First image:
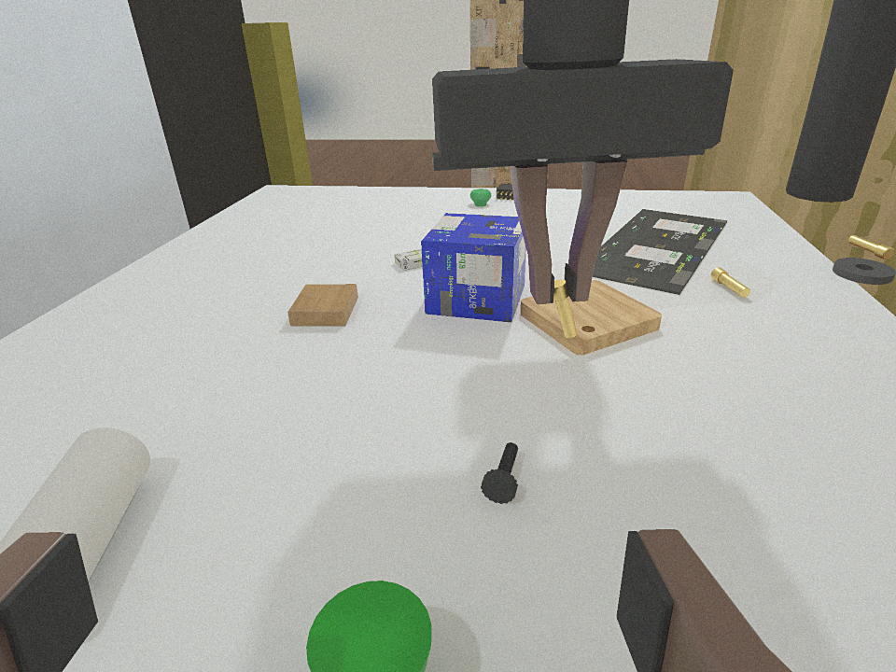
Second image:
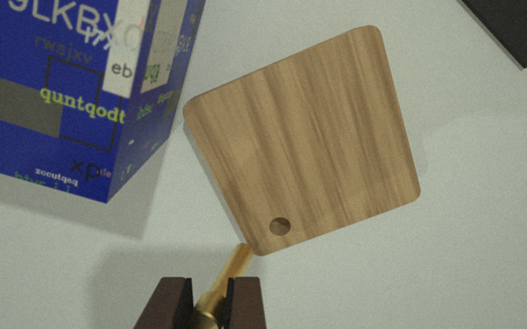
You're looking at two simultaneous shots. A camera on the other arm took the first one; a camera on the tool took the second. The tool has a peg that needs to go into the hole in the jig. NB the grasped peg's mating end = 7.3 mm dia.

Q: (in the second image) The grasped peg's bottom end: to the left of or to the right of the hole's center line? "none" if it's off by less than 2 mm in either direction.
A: Left
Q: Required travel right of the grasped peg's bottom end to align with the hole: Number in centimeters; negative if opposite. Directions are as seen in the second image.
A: 1.37
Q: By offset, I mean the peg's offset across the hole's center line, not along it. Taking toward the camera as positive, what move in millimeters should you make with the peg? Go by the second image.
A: 8.3 mm
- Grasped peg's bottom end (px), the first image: [570, 334]
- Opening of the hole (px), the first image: [588, 329]
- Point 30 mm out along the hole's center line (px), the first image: [593, 283]
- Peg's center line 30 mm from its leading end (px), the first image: [559, 291]
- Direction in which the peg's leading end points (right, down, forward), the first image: [0.33, 0.80, 0.50]
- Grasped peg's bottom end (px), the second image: [244, 250]
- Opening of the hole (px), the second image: [280, 226]
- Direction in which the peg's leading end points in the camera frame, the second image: [0.27, -0.34, 0.90]
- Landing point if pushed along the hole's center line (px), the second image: [244, 247]
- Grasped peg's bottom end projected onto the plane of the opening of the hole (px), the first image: [570, 337]
